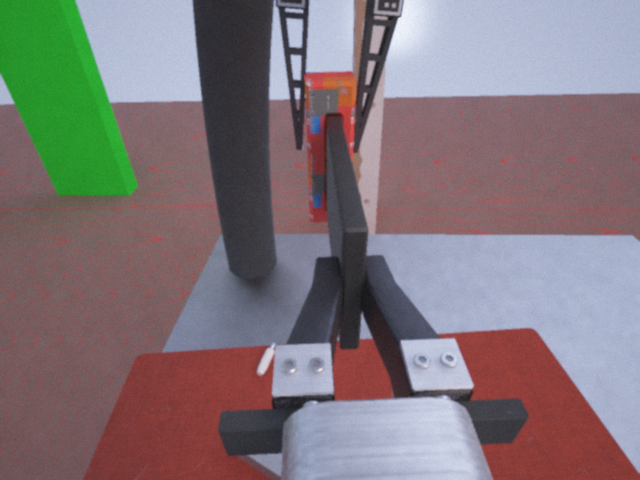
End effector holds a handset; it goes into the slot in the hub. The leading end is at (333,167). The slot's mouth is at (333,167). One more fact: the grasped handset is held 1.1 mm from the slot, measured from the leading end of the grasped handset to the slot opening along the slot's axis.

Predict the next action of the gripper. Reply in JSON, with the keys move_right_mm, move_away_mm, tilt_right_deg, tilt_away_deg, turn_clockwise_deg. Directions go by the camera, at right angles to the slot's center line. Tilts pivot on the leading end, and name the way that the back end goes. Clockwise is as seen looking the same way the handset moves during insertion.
{"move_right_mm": 0.0, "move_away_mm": 0.0, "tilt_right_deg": 0, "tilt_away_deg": 0, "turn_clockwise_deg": 0}
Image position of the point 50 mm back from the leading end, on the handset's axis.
(339,208)
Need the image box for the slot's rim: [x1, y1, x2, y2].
[325, 114, 342, 211]
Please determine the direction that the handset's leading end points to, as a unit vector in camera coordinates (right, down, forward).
[-0.04, -0.60, 0.80]
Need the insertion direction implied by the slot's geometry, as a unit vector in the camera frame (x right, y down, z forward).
[-0.04, -0.60, 0.80]
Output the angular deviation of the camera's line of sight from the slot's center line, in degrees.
26°
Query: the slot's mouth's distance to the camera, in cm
25.0 cm
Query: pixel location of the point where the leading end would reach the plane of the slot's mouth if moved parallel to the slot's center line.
(333,167)
